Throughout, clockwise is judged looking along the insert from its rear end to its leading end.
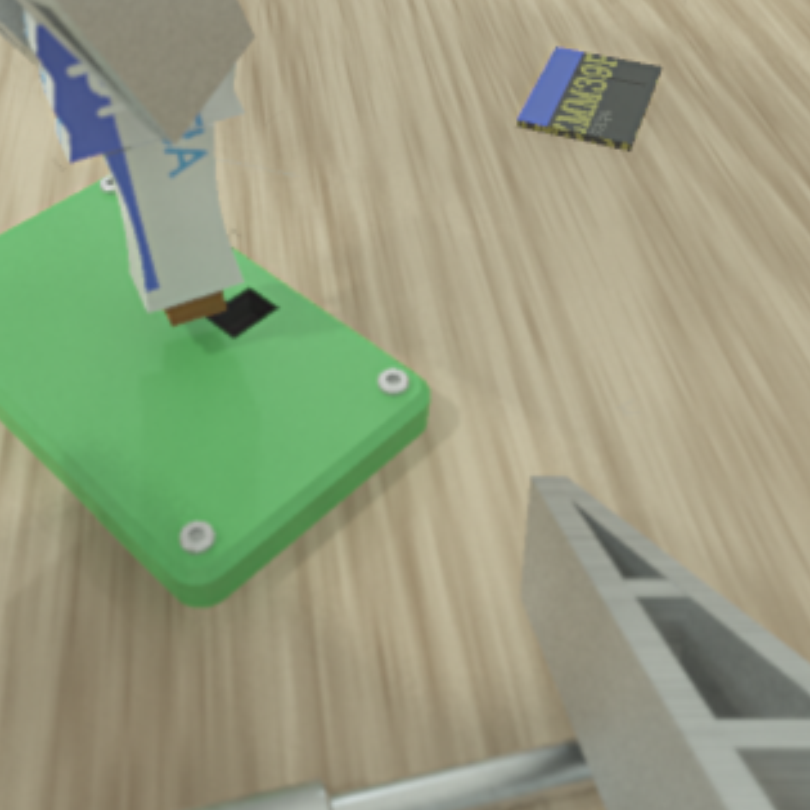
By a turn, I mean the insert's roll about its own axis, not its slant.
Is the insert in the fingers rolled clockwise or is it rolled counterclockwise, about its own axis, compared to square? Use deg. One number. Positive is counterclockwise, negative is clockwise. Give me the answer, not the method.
-22
